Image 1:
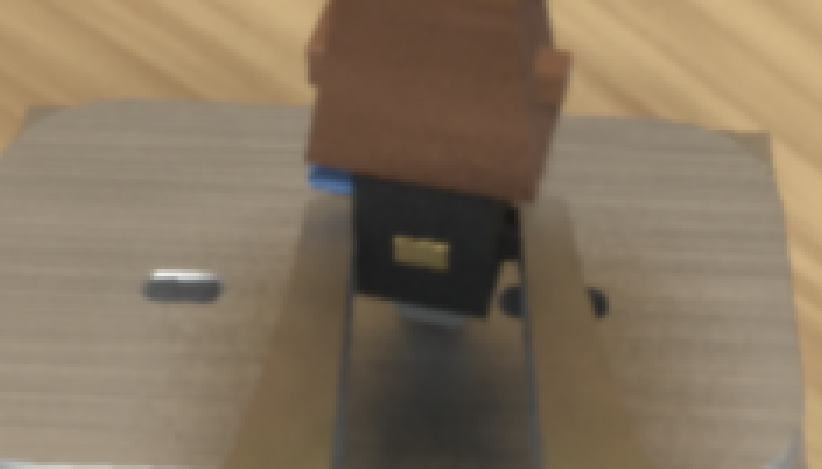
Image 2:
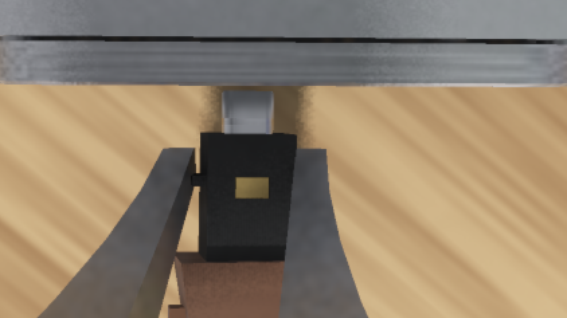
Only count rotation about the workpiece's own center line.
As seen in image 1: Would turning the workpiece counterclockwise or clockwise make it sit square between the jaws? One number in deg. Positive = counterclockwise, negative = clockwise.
13.5

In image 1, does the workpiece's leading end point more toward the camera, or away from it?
away

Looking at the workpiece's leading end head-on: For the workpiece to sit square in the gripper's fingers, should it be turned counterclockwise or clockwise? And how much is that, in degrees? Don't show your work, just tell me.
13.5 deg clockwise

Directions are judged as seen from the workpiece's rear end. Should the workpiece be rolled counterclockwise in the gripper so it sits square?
yes
